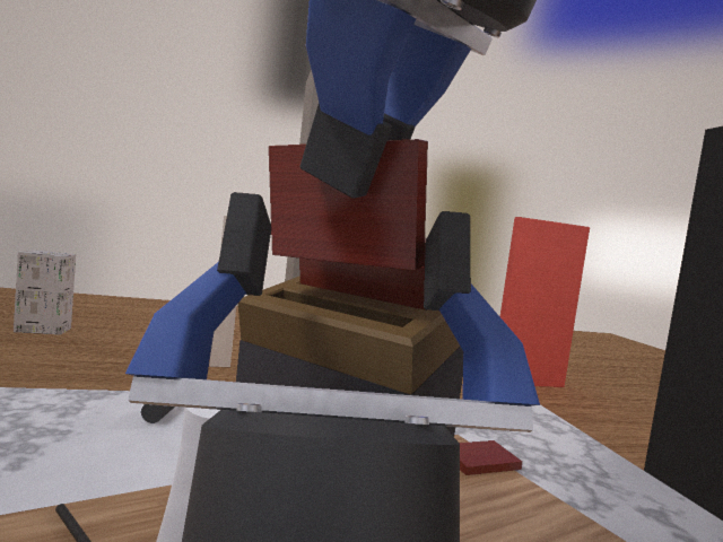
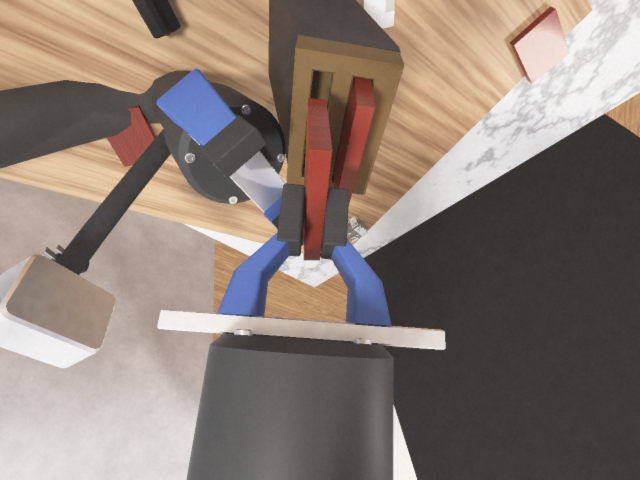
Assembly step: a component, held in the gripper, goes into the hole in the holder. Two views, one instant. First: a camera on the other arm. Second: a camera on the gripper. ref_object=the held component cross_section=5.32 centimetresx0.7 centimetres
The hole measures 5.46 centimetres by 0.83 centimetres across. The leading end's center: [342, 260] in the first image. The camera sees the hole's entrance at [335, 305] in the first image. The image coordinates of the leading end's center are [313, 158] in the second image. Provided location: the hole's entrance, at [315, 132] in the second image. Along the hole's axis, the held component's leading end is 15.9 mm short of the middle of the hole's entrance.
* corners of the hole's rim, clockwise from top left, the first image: [267, 294], [283, 288], [414, 317], [401, 326]
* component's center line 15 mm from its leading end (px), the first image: [342, 214]
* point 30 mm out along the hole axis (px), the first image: [333, 216]
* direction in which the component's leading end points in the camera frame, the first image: [0.00, 0.98, 0.20]
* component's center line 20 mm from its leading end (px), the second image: [314, 186]
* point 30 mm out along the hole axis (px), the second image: [312, 171]
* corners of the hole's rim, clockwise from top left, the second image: [313, 71], [333, 74], [317, 179], [301, 177]
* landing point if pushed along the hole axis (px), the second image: [314, 138]
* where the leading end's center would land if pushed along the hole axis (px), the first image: [343, 306]

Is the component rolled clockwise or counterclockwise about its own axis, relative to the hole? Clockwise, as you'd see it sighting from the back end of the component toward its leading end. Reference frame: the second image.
counterclockwise

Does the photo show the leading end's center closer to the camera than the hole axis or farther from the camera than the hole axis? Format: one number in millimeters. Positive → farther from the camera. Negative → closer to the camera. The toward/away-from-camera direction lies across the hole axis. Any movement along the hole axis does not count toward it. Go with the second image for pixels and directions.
3.3

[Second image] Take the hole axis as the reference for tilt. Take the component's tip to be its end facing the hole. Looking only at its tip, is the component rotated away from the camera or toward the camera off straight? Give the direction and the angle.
Away from the camera, 2°

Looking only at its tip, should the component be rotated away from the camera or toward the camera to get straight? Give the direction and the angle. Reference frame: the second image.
Toward the camera, 2°

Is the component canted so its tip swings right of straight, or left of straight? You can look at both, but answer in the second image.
Left

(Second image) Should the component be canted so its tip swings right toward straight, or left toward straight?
Right

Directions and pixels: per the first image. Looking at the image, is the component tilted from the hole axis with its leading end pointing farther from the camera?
no

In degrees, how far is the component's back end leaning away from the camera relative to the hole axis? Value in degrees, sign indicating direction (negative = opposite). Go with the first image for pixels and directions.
5
